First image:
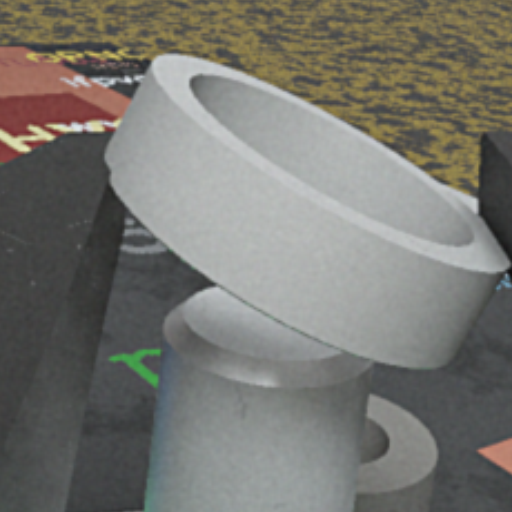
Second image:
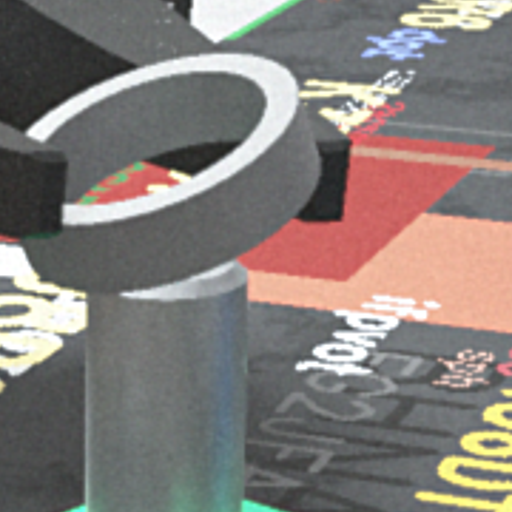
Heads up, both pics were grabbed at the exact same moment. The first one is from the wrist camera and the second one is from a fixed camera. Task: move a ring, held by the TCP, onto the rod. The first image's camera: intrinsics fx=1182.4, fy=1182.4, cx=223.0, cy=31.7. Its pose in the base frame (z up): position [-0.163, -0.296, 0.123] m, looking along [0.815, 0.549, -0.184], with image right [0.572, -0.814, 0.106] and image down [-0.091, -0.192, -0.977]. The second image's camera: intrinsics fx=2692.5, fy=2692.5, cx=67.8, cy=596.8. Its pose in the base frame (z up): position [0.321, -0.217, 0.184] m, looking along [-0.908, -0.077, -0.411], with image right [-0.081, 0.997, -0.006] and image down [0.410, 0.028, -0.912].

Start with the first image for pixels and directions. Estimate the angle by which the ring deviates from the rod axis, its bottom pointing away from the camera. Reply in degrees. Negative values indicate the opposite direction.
-2

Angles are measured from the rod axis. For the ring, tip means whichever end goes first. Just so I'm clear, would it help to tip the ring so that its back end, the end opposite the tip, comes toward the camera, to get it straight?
Yes

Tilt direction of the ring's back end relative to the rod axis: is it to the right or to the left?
right

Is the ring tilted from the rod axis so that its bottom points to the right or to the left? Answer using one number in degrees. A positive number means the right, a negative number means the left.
-22
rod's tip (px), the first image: [271, 319]
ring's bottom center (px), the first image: [279, 245]
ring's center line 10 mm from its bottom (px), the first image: [322, 169]
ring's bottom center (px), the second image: [171, 207]
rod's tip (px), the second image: [166, 260]
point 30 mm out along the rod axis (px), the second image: [168, 54]
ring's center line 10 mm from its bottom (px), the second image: [150, 147]
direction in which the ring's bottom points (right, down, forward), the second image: [0.32, 0.76, 0.56]
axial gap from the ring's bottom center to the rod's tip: 8 mm
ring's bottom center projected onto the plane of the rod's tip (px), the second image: [171, 263]
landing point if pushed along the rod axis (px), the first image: [271, 314]

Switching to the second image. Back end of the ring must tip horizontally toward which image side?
Right

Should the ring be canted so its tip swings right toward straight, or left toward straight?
Left
